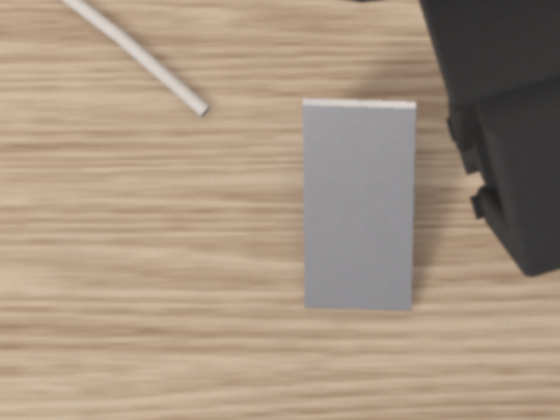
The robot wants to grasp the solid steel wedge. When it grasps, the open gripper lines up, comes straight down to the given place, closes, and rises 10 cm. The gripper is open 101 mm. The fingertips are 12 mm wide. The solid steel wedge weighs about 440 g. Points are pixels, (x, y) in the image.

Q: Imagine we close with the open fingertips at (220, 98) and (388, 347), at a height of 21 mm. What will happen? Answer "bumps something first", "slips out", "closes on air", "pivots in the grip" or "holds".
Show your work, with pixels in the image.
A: Way in: clear.
The fingers overlap it by 7 mm from their tips.
They meet a corner or a slope.
That's too steep for friction to hold.
Answer: slips out
